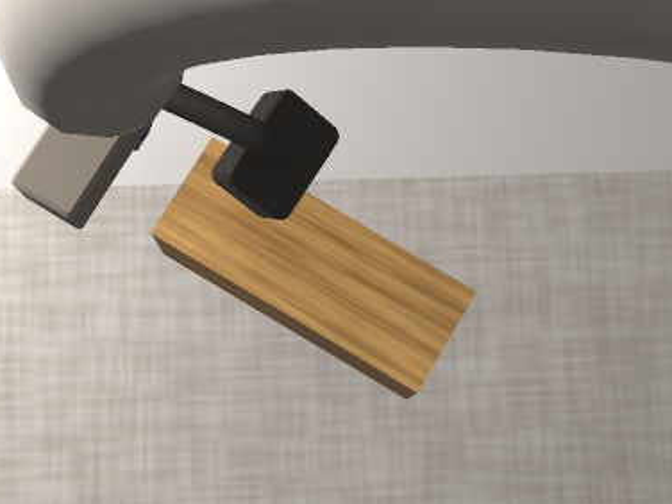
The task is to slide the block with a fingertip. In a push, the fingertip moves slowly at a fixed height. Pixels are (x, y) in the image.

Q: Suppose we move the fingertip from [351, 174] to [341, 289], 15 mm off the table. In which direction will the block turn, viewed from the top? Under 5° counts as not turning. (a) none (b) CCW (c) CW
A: c
